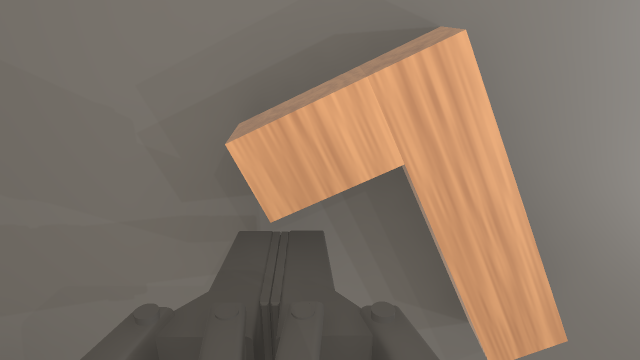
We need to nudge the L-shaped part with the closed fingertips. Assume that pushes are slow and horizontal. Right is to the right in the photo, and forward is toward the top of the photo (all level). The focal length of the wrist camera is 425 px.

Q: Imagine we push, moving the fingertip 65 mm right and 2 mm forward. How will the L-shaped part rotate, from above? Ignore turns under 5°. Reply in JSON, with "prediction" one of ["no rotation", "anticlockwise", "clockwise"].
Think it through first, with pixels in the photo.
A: The push goes from (282, 260) to (515, 252).
In the photo, it goes mostly right.
The center of mass is at (427, 191). Projected to the push's height, it's at (431, 198).
The push's line passes below the center of mass.
Pushing right, below the center of mass, turns it counterclockwise.
Answer: {"prediction": "anticlockwise"}

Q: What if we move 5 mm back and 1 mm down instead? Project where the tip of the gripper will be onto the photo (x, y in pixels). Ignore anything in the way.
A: (283, 272)
